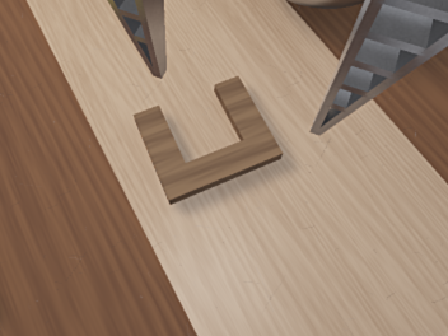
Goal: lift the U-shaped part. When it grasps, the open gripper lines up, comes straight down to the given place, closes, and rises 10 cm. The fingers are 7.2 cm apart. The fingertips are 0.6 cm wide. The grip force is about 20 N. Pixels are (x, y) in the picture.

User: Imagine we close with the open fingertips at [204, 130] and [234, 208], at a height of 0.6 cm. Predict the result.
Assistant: It's held firmly, and lifts cleanly.
